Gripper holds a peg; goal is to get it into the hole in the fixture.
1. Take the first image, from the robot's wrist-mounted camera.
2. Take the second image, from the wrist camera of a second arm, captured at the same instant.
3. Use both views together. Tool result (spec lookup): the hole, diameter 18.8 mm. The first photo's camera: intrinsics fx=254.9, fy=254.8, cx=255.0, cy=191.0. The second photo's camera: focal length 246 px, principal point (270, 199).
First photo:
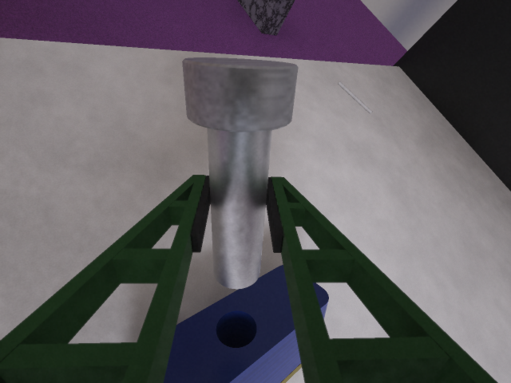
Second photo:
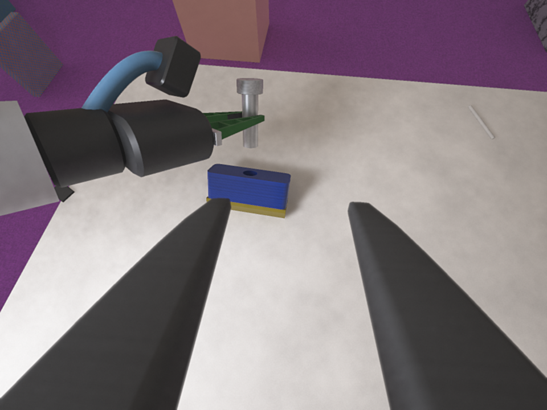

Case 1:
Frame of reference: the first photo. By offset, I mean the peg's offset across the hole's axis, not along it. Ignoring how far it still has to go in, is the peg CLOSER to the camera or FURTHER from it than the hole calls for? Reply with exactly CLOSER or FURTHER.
CLOSER
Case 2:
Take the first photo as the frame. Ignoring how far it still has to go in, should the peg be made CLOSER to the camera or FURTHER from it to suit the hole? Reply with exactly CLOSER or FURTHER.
FURTHER
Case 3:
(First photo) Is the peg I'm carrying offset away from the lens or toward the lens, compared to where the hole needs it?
It's offset toward the lens.
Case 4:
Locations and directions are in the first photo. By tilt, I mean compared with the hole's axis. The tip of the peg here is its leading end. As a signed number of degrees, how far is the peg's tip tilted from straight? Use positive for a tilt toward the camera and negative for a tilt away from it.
-5°
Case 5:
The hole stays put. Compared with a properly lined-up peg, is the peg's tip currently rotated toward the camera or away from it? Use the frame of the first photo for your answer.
The tip is rotated 5° away from the camera.
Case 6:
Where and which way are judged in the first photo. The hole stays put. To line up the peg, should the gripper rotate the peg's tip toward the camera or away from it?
Rotate the tip 5° toward the camera.
